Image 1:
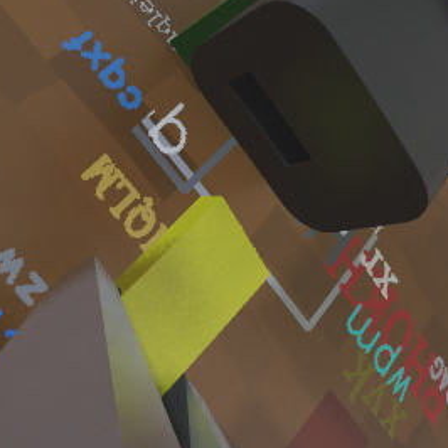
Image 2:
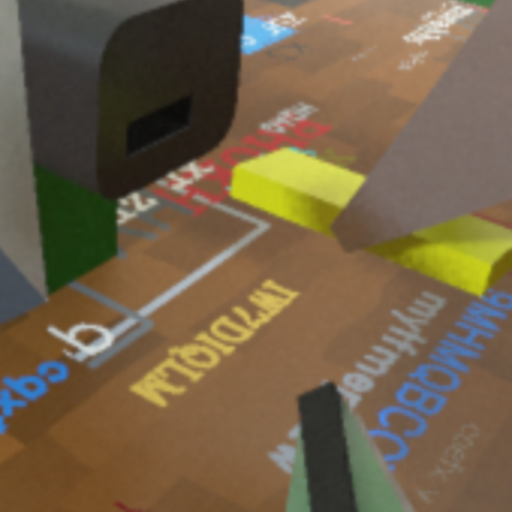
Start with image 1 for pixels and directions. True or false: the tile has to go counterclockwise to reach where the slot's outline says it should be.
True.
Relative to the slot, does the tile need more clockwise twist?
No.
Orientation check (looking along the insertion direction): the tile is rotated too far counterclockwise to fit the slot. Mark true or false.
False
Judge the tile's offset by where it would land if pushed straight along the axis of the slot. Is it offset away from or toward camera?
Away
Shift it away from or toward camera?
Toward
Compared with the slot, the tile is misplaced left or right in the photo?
Right
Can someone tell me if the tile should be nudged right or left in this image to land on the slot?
It should be nudged left.
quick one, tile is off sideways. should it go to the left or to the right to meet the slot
to the left
